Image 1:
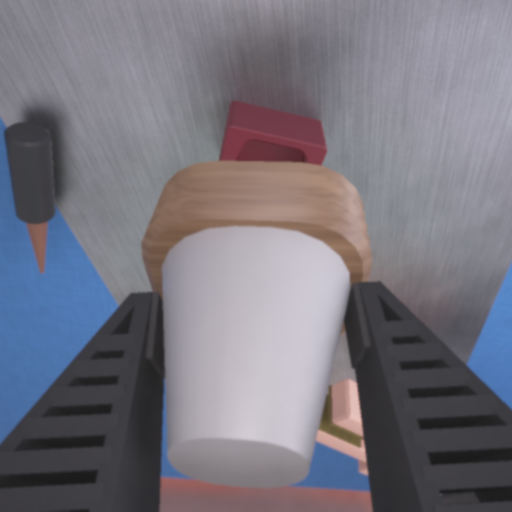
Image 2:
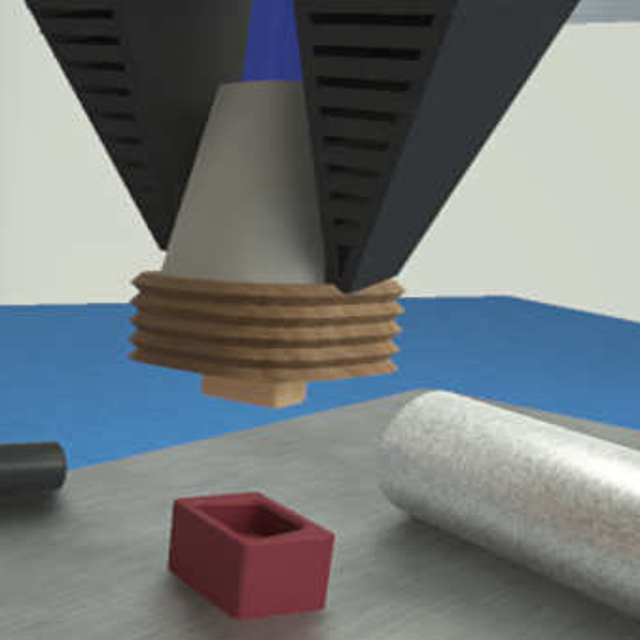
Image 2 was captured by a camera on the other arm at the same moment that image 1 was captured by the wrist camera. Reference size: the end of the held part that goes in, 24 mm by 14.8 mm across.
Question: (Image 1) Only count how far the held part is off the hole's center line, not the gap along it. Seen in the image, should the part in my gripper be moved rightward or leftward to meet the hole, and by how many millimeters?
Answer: Rightward, 2.5 mm
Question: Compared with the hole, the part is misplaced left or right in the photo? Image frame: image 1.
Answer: Left
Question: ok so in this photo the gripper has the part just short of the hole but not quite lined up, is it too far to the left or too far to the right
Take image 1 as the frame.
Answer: too far to the left
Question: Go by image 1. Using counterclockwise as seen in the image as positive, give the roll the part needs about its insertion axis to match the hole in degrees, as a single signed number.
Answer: -15
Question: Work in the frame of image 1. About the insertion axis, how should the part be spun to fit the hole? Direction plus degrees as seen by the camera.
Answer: CW 15°
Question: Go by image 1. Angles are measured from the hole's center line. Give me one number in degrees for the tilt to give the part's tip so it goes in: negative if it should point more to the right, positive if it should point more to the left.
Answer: +4°
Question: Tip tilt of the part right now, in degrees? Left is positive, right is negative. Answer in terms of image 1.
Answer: -4°
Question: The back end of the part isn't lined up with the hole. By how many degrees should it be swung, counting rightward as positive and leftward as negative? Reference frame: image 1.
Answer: +4°
